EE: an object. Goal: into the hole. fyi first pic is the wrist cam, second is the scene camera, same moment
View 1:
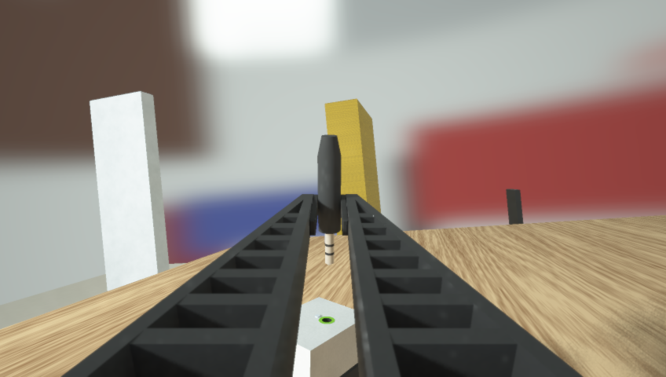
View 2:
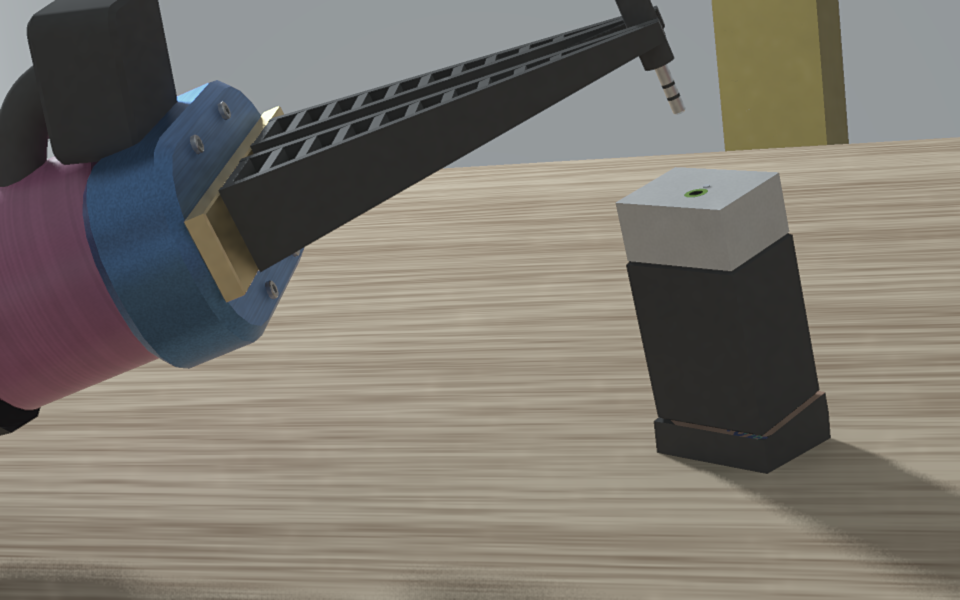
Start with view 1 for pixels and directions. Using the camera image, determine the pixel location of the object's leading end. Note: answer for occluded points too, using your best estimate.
[329, 263]
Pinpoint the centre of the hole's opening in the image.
[326, 320]
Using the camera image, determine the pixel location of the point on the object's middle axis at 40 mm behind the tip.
[329, 160]
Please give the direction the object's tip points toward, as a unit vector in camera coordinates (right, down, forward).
[0.00, 0.96, 0.29]
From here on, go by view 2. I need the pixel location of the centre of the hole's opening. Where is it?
[696, 193]
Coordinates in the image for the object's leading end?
[680, 112]
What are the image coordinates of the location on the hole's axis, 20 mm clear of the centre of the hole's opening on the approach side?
[682, 121]
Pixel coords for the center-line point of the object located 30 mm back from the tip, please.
[635, 7]
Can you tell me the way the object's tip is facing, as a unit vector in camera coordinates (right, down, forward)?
[0.41, 0.86, 0.29]
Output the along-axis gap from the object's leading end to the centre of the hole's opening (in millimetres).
22.6 mm
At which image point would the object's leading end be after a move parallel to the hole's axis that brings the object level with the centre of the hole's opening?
[695, 194]
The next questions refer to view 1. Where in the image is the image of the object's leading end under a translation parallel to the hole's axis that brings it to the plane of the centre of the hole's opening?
[328, 320]
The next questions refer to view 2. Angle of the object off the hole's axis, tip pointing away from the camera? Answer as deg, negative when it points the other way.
-1
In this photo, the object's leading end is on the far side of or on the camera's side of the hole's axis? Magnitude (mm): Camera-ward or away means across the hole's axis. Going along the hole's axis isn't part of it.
Camera's side, 0.7 mm
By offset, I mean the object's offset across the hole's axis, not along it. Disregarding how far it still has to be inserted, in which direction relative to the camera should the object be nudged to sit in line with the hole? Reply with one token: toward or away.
away
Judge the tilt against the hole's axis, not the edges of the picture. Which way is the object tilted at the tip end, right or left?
Right
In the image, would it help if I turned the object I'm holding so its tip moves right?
No
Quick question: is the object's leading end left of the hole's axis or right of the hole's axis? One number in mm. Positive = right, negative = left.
-0.1
